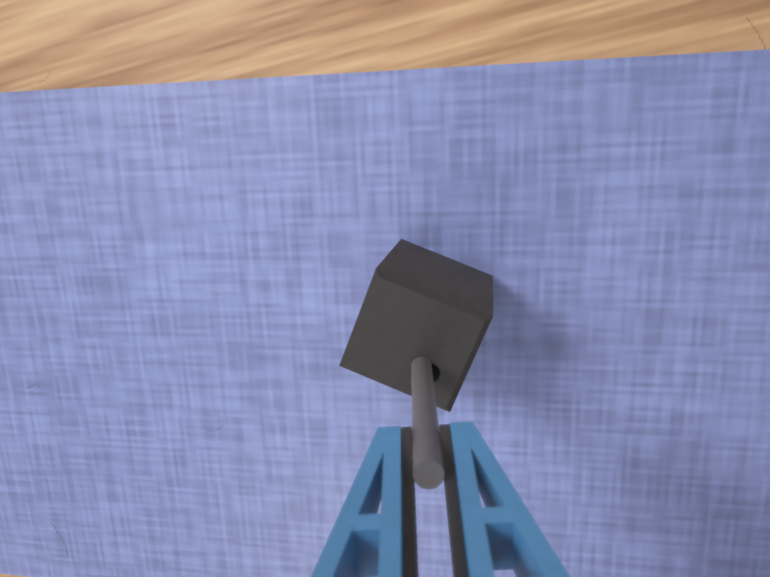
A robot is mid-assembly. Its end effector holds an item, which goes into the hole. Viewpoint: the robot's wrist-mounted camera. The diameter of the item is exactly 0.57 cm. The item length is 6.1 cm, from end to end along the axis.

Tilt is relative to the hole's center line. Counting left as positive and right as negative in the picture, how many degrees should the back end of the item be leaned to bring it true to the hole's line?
7°
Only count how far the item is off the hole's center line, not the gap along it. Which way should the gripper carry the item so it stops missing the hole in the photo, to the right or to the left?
It should carry it to the right.
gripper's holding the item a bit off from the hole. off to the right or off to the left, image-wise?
to the left
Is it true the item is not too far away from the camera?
Yes
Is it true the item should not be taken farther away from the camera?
No
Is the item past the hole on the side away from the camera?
No
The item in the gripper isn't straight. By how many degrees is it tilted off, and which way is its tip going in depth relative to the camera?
5°, tip away from the camera
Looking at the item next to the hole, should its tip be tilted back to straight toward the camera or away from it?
Its tip should be tilted back toward the camera.
